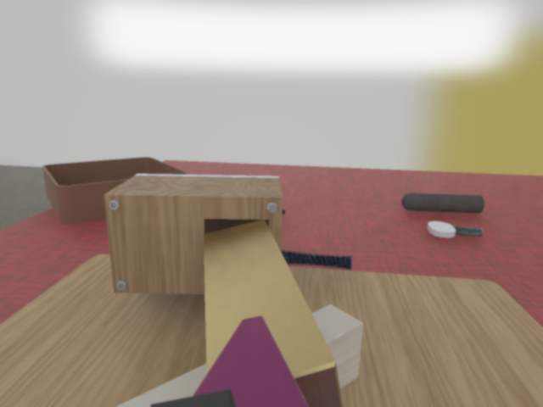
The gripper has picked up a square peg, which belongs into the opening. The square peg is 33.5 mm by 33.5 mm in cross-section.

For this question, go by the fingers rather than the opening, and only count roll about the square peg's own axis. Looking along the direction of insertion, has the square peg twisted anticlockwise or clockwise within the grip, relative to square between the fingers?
clockwise

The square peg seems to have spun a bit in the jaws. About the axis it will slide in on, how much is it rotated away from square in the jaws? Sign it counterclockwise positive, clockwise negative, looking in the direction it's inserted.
-2°

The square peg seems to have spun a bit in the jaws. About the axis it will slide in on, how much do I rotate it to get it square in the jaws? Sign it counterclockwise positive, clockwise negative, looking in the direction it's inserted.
2°

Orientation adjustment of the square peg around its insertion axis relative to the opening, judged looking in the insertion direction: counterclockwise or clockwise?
clockwise

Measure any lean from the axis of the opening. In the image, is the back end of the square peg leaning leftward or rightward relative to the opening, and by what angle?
Rightward, 9°

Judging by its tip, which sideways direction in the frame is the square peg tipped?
Left

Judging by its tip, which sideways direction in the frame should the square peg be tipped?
Right

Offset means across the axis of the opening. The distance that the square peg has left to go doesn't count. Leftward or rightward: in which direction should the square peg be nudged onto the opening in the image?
Leftward

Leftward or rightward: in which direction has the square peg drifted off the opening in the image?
Rightward

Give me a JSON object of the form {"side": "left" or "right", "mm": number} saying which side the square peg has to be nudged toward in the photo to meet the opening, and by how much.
{"side": "left", "mm": 3}
